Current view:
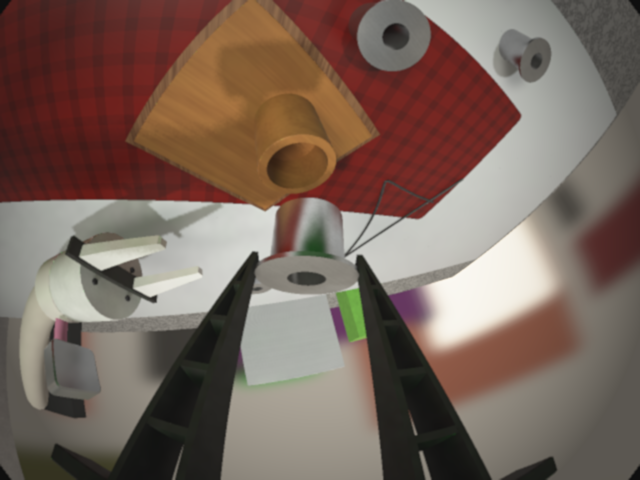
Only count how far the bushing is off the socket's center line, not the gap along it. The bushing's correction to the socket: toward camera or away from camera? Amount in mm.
Toward camera, 8.0 mm.
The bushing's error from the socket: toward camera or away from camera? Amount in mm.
Away from camera, 8.0 mm.
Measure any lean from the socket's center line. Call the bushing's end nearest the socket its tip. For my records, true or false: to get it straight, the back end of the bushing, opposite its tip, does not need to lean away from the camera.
False
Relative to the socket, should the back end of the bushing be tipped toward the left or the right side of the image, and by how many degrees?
Toward the right side, 14 degrees
